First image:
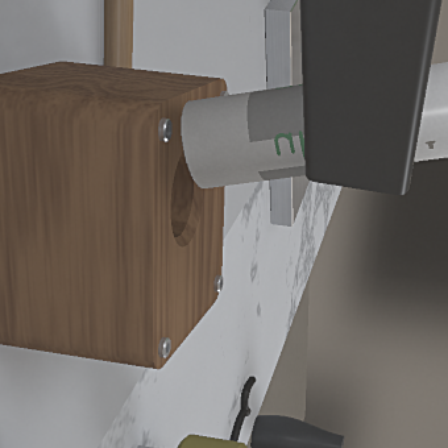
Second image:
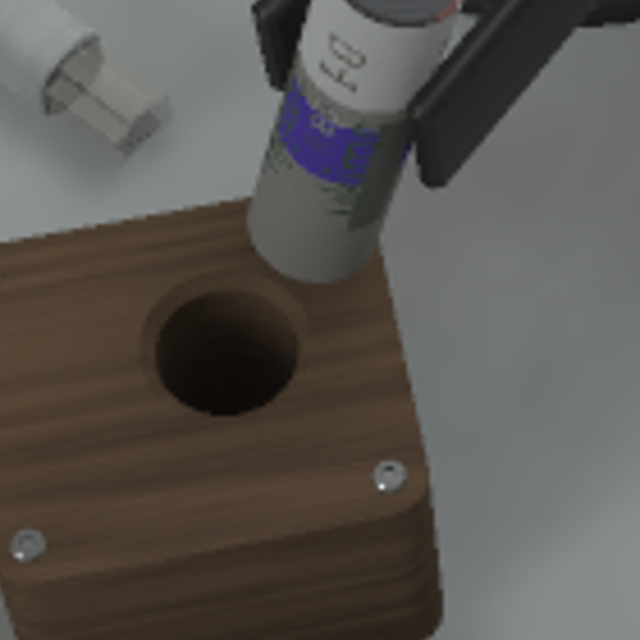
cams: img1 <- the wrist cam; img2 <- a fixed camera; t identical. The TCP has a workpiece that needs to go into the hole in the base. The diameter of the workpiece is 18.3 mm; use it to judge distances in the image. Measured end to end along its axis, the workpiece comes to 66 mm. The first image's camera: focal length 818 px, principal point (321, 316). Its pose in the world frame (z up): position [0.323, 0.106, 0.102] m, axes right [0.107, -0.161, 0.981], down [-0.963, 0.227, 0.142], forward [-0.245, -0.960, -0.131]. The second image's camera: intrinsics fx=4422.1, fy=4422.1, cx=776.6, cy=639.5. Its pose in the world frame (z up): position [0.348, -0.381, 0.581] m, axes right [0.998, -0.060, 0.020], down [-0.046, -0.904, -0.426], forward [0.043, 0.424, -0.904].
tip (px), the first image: (195, 145)
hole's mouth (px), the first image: (188, 195)
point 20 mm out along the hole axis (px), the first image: (271, 206)
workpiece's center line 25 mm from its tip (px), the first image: (311, 129)
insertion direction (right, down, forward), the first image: [-0.98, -0.14, 0.13]
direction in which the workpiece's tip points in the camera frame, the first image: [-0.98, 0.09, 0.19]
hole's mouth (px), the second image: (225, 345)
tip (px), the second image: (312, 227)
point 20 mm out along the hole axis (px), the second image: (211, 273)
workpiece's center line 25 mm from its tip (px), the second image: (343, 132)
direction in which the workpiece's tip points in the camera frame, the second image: [-0.26, 0.43, 0.87]
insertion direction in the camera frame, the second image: [-0.02, 0.43, 0.90]
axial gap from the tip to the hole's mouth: 5.7 mm
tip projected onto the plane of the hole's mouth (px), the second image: (315, 248)
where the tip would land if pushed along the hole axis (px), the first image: (169, 142)

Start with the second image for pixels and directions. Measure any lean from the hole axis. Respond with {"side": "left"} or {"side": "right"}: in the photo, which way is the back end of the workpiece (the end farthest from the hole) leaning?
{"side": "right"}

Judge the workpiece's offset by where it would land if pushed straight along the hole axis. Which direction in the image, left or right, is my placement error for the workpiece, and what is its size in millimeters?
Right, 14.5 mm

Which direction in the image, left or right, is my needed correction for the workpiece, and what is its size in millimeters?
Left, 14.5 mm

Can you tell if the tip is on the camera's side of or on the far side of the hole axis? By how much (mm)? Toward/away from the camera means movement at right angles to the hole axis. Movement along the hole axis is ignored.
13.2 mm to the far side

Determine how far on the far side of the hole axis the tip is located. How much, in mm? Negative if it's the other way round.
13.2

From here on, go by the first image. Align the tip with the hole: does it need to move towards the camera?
no
